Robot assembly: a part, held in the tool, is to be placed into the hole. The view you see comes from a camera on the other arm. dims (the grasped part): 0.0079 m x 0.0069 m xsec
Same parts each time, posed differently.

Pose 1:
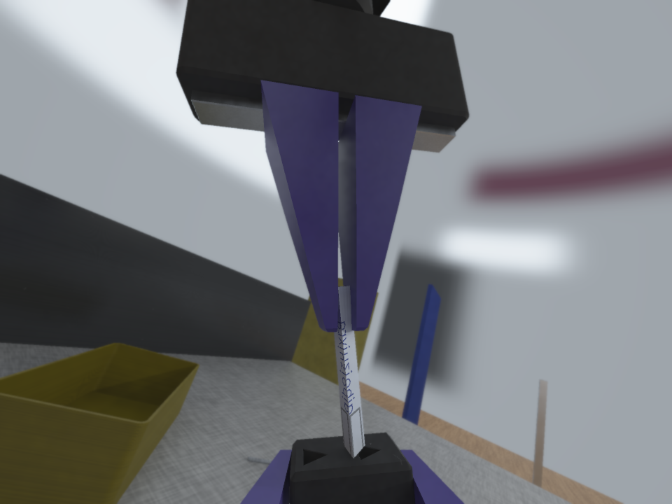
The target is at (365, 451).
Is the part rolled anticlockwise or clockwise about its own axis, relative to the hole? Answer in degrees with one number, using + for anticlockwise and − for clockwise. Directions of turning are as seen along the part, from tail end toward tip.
15
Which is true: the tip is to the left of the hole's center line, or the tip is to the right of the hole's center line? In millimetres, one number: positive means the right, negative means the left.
-4.1
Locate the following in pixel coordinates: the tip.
(354, 449)
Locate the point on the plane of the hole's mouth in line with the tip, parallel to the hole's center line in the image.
(354, 451)
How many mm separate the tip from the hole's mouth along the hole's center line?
0.8 mm

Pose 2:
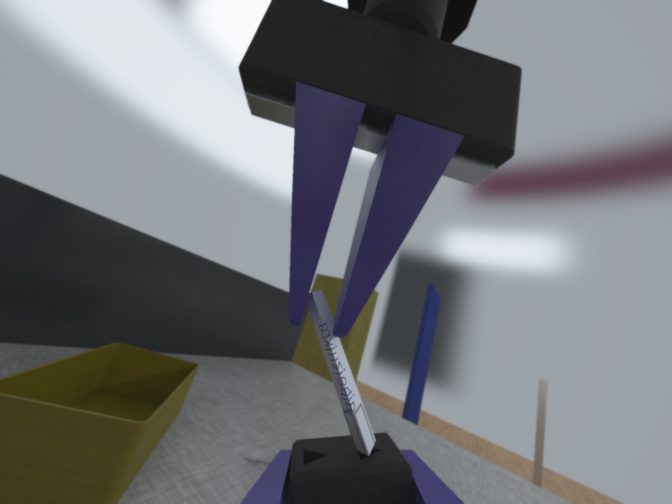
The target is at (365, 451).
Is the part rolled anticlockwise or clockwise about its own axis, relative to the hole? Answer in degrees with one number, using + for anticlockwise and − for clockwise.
23
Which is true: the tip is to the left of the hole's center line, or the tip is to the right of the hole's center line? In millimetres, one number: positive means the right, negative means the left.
0.6
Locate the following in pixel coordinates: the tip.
(366, 448)
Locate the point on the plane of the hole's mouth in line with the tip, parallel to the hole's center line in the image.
(367, 453)
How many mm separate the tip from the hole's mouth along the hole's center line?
1.7 mm

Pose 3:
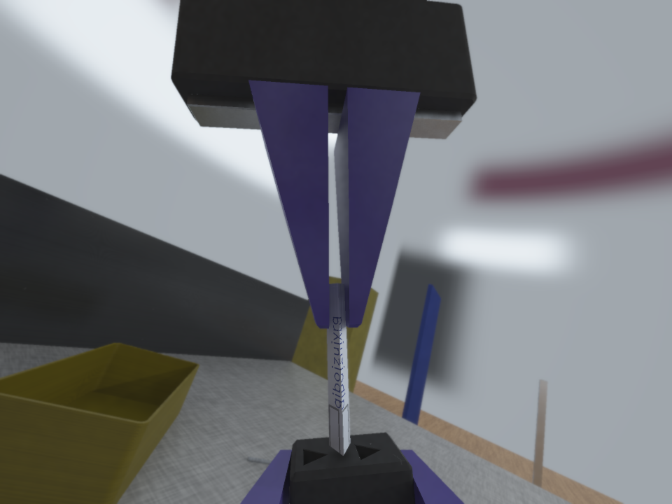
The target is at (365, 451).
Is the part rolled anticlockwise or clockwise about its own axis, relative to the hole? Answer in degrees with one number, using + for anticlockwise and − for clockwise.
32
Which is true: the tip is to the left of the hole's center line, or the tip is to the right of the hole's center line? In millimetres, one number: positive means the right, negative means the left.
-8.8
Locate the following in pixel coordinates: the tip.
(340, 447)
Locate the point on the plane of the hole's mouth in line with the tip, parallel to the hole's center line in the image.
(341, 453)
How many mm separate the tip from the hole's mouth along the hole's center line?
1.8 mm

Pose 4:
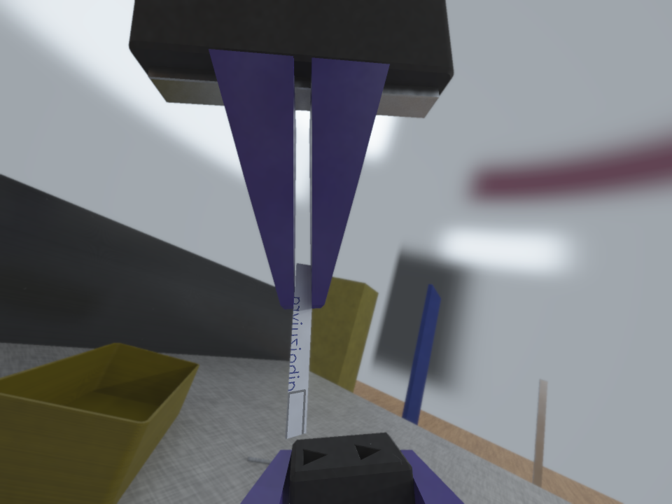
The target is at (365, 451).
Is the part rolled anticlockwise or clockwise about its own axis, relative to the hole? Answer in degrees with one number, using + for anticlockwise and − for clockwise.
0
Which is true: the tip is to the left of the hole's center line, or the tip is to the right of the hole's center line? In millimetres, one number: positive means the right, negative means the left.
-25.5
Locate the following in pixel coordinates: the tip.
(292, 433)
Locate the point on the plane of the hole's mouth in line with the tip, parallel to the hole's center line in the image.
(292, 465)
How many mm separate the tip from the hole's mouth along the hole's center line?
9.3 mm
